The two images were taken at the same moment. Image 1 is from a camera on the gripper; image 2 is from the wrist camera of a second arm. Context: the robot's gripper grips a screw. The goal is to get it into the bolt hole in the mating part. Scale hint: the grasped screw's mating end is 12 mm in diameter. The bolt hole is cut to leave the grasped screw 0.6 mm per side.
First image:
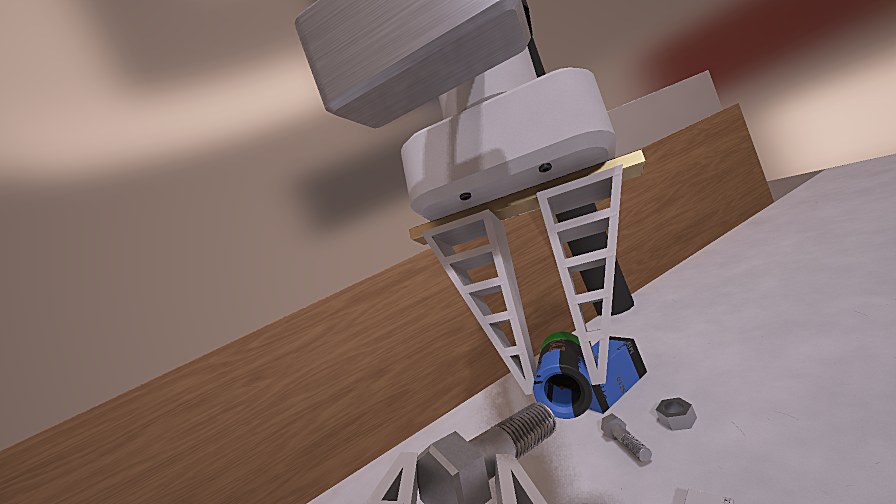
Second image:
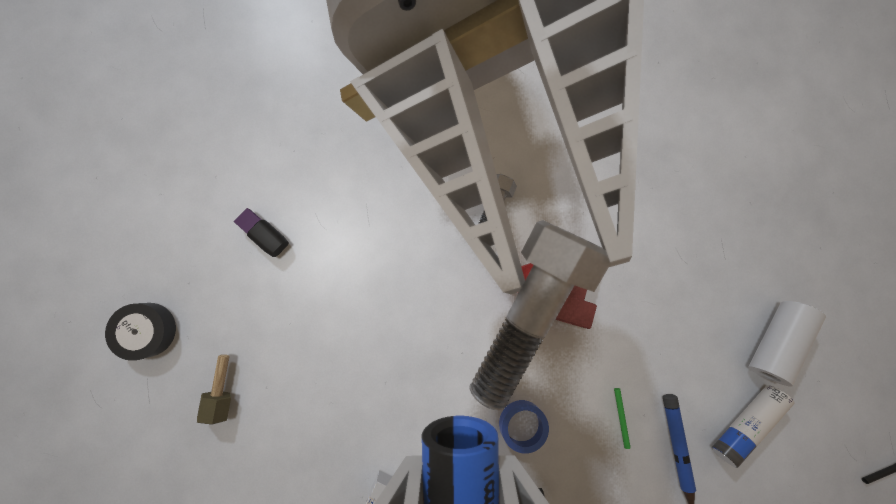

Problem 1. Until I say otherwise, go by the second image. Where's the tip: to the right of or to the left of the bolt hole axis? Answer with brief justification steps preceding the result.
Tip at (486, 396), bolt hole at (459, 432)
Gap along the axis ≈ 8.2 mm
Pushed straight in, it lands at (487, 424)
Its miss has a component of 28.0 px right
Scale that way ≈ 3.54 px/mm
Offset = 28.0 / 3.54 = 7.9 mm
=> Right
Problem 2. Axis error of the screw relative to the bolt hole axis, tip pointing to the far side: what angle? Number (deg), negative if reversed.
10
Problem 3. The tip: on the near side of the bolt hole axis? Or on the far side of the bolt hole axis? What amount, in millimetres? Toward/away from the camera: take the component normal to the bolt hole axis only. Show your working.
The second image: tip at (486, 396), bolt hole at (459, 432)
The first image: tip at (542, 418), bolt hole at (562, 392)
Let g be the gap along the axis, d the offset away from the second image's camera, and s the offset to the right in the second image
s ≈ 7.9 mm
In the second image it looks 9.4 mm out along the axis: 0.88 g + 0.47 d - 0.02 s = 9.4
In the first image it looks 9.8 mm out along the axis: 0.43 g + 0.87 d + 0.25 s = 9.8
Solving: g = 8.2 mm, d = 4.9 mm
=> Far side, 4.9 mm
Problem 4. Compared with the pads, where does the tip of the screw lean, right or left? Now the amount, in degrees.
Left, 45°
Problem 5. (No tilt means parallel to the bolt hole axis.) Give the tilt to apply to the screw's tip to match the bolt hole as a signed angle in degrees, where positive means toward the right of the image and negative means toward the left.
+27°
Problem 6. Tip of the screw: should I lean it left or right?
Right.
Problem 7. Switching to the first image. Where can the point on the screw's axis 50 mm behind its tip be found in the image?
(440, 484)
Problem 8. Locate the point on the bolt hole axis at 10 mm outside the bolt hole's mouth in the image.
(561, 405)
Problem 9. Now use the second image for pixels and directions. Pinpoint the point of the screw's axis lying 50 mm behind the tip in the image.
(571, 241)
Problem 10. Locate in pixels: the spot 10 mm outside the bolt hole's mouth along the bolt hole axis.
(458, 397)
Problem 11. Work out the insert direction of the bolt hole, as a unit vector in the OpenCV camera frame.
[0.02, 1.00, 0.04]
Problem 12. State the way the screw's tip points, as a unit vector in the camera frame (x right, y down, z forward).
[-0.41, 0.88, 0.22]
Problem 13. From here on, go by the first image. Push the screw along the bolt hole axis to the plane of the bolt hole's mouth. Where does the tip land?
(544, 407)
